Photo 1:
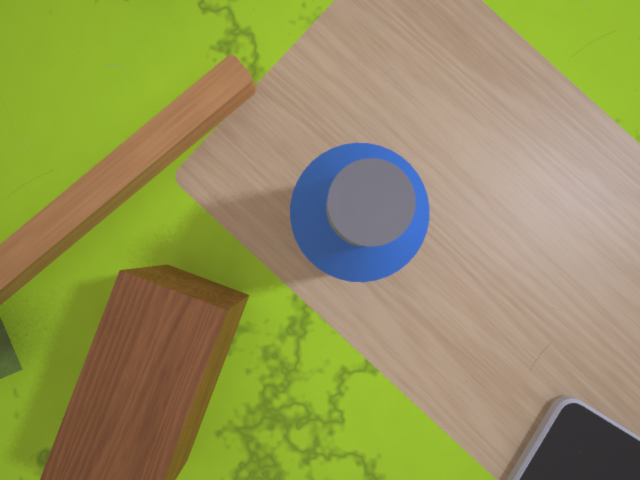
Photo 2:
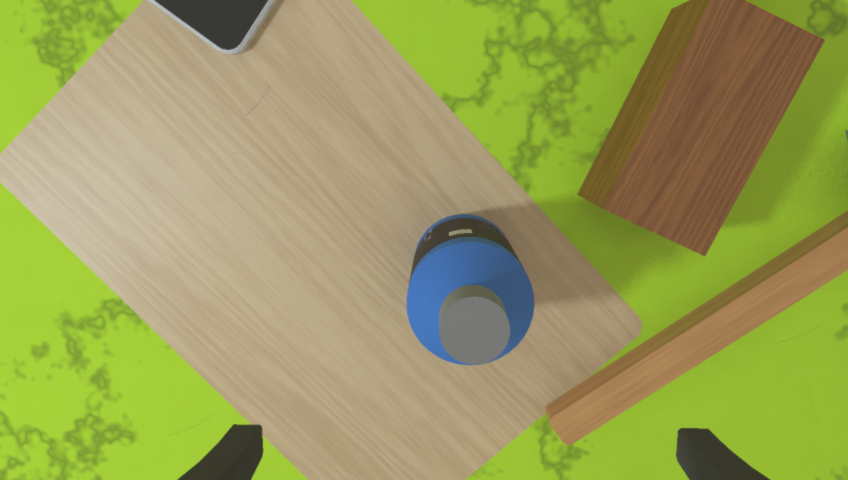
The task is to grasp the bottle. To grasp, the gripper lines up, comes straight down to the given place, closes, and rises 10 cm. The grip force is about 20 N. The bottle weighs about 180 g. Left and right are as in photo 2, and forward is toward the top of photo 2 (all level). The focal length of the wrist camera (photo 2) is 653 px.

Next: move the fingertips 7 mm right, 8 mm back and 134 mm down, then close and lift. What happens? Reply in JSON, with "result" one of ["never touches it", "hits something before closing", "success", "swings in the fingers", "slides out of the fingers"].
{"result": "success"}

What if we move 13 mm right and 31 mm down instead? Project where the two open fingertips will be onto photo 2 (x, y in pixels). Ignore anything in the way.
(340, 383) and (682, 386)

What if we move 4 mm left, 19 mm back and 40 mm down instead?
(289, 433) and (609, 436)

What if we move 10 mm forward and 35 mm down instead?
(295, 344) and (633, 346)

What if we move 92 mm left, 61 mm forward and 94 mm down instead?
(66, 146) and (326, 146)

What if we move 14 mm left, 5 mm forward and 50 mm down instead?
(259, 341) and (569, 343)

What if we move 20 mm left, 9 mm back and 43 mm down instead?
(234, 394) and (551, 397)
